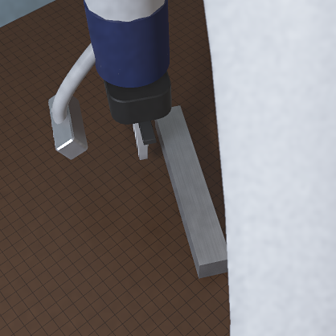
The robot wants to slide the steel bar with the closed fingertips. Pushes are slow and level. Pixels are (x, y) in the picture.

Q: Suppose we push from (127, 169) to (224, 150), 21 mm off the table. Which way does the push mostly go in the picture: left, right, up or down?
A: right

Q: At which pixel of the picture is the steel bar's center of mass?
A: (188, 184)

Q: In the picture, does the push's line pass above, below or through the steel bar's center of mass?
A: Above it

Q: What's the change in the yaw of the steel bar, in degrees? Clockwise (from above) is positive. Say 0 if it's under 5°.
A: 36
